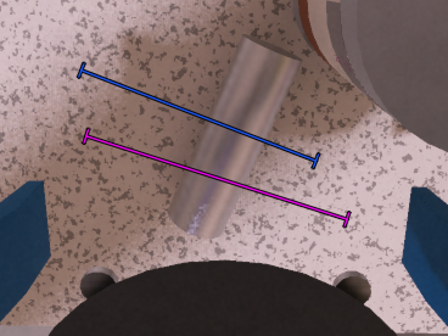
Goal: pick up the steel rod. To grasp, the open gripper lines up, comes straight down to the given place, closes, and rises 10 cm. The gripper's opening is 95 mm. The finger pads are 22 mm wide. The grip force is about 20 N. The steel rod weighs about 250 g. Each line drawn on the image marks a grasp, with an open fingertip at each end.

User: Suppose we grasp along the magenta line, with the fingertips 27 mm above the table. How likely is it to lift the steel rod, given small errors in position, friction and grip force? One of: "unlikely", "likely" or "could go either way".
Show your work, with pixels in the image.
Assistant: Open fingertips: (86, 136) and (346, 219)
Way in: clear.
Between the pads: nothing. They close 4 mm short of it.
Answer: unlikely
